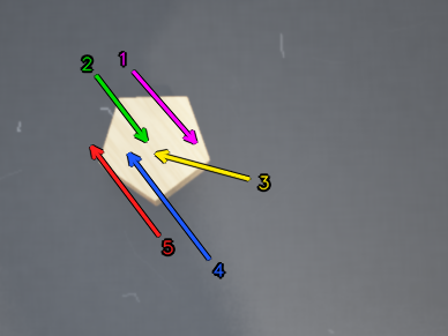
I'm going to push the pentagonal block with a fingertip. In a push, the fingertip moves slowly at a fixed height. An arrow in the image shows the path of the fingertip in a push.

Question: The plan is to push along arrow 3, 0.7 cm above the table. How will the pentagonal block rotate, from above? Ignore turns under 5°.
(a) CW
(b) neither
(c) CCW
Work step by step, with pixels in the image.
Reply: The push goes from (248, 178) to (157, 154).
In the image, it goes mostly left.
The center of mass is at (154, 149).
The push's line passes through the center of mass.
Pushing left, through the center of mass, slides it with almost no turn.
Answer: b
